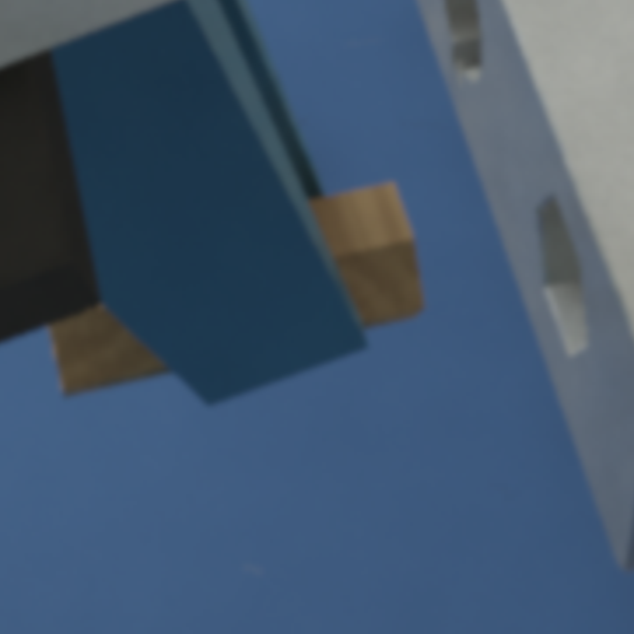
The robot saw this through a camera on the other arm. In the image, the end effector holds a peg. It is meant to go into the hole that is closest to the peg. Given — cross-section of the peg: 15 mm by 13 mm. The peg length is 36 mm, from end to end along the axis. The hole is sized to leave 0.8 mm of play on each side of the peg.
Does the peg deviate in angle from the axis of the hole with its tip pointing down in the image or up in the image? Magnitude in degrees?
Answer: up, 2.2°
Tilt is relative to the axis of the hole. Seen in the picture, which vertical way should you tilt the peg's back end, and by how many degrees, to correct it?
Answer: Up, 2.2°
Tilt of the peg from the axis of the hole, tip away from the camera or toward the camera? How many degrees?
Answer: toward, 0.3°
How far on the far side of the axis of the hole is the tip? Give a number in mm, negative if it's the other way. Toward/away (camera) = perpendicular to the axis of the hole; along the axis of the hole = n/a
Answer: +4.2
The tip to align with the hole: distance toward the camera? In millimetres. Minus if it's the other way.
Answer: +4.2
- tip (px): (404, 250)
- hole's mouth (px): (561, 274)
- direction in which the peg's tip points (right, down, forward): [0.97, -0.21, 0.12]
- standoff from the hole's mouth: 14.3 mm
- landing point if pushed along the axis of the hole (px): (542, 225)
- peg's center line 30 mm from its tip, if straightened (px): (110, 304)
